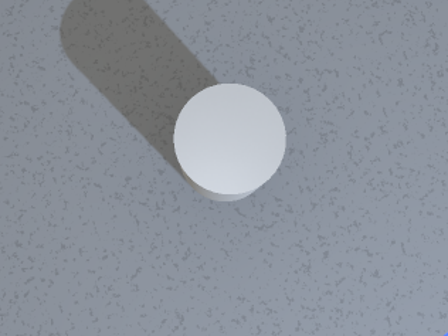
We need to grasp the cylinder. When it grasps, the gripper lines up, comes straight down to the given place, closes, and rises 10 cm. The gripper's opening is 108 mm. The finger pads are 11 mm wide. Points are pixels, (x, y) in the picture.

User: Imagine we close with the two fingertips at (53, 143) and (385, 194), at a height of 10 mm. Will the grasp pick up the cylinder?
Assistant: Yes.
